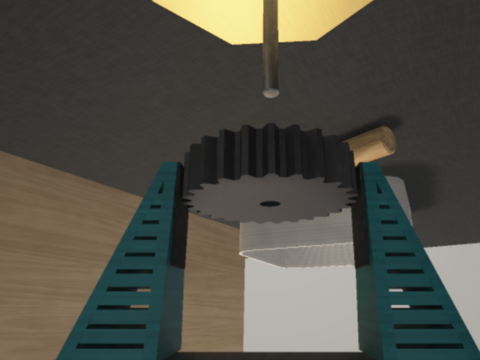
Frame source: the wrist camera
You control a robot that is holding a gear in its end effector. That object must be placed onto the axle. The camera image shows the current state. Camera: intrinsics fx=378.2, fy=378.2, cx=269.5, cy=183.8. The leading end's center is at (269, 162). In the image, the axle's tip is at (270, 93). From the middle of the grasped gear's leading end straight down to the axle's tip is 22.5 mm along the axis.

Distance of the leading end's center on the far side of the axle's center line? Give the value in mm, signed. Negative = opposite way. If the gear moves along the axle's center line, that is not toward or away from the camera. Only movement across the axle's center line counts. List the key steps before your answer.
Leading end at (269, 162), axle at (270, 93)
Gap along the axis ≈ 22.5 mm
Pushed straight on, it lands at (269, 95)
Its miss has a component of 1.3 px further from the camera
Scale that way ≈ 1.81 px/mm
Offset = 1.3 / 1.81 = 0.7 mm
Answer: 0.7

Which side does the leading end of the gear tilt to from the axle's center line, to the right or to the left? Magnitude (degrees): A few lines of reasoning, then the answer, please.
Leading end at (269, 162)
10 mm back along its center line: (269, 196)
If it were straight, that would be at (269, 195)
The difference has a component of 0.5 px to the right
At about 3.58 px/mm, that's 0.5 / 3.58 = 0.1 mm
Its rear end leans asin(0.1 / 10) = 1° that way, so its leading end points to the left
Answer: 1° left

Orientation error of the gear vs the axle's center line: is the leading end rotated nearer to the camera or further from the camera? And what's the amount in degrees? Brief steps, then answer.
If it were straight, the gear would be seen about 67° from end-on
It's seen about 68° from end-on
Its rear end leans 68 - 67 = 1° further from the camera, so its leading end points nearer to the camera
Answer: 1° nearer
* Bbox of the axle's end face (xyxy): [263, 90, 277, 97]
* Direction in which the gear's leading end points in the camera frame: [-0.02, -0.94, 0.33]
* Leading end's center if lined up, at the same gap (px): (271, 161)
